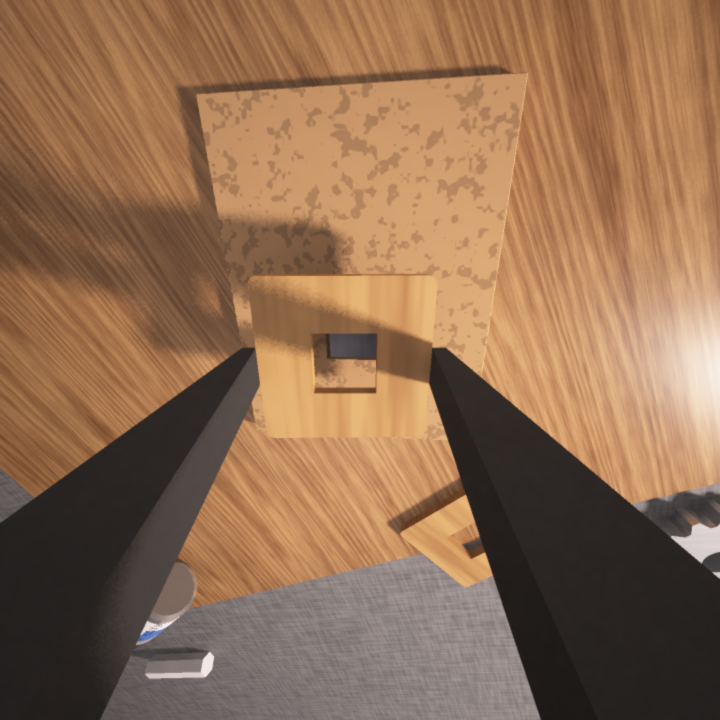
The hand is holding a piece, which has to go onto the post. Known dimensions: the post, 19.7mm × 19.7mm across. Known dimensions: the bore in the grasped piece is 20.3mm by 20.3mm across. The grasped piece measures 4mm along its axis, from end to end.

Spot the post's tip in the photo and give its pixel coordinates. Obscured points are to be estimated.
(353,334)
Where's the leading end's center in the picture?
(344,359)
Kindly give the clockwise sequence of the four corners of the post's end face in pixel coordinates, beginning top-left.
(327,310), (378,310), (377,357), (330,356)
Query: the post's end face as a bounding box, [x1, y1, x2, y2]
[327, 310, 378, 357]
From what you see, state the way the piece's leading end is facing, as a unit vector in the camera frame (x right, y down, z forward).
[-0.01, -0.37, 0.93]
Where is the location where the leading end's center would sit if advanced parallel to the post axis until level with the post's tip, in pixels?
(347,352)
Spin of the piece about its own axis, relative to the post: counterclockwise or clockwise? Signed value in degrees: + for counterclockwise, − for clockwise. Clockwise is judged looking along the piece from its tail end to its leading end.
-0.9
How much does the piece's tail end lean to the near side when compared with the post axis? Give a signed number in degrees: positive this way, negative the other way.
4.6
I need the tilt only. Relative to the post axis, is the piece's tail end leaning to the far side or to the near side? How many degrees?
Near side, 4.6°
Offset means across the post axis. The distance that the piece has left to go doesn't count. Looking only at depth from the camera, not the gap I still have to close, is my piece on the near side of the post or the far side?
It's on the far side.
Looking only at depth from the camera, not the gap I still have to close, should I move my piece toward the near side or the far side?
Toward the near side.
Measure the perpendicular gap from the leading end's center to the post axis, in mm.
6.9 mm
